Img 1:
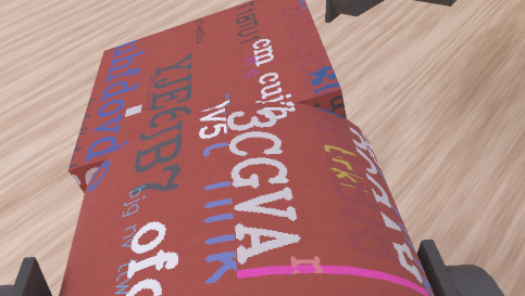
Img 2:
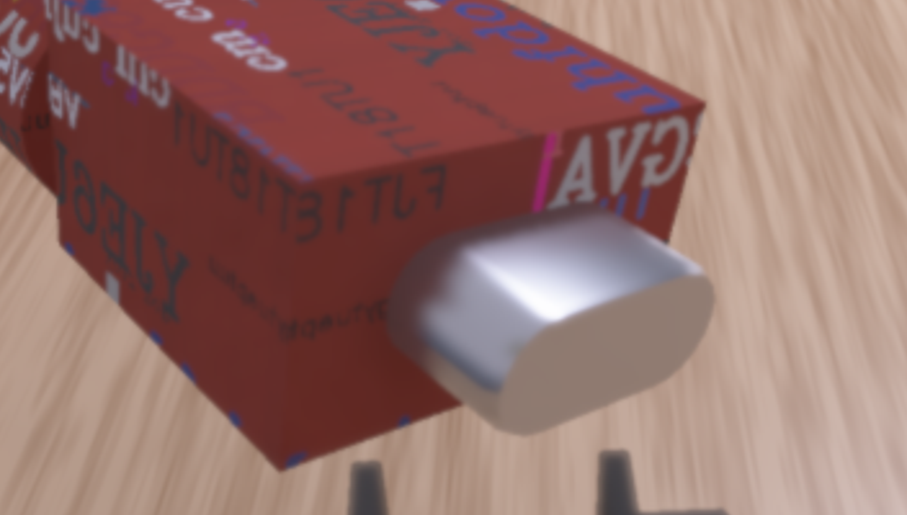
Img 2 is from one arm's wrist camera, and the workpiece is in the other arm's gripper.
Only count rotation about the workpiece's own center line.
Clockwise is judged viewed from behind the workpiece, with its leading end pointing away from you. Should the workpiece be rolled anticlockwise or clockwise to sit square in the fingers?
clockwise

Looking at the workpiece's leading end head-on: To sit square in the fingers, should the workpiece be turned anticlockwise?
yes
